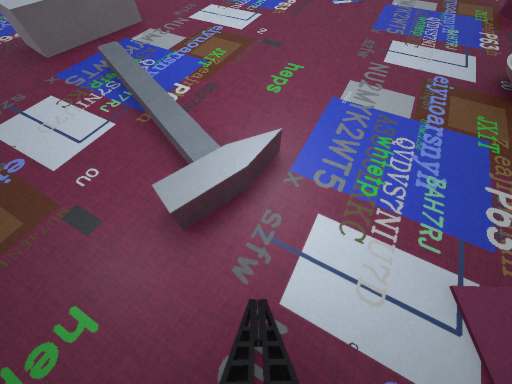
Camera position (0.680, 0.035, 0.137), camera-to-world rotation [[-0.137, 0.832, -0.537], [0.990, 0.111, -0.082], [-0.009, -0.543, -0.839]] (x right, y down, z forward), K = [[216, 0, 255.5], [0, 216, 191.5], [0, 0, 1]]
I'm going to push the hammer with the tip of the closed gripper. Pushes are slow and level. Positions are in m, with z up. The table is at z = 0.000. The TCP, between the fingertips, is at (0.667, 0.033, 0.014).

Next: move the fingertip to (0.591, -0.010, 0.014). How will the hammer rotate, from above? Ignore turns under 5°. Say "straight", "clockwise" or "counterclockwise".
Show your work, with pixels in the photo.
The push goes from (257, 302) to (212, 175).
In the photo, it goes mostly up.
The center of mass is at (206, 163).
The push's line passes through the center of mass.
Pushing up, through the center of mass, slides it with almost no turn.
Answer: straight

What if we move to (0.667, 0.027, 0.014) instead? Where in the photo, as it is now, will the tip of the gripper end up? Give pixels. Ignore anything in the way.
(245, 300)

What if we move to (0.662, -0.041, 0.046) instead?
(88, 254)

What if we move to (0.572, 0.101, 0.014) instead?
(368, 171)

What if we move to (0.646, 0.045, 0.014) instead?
(283, 263)
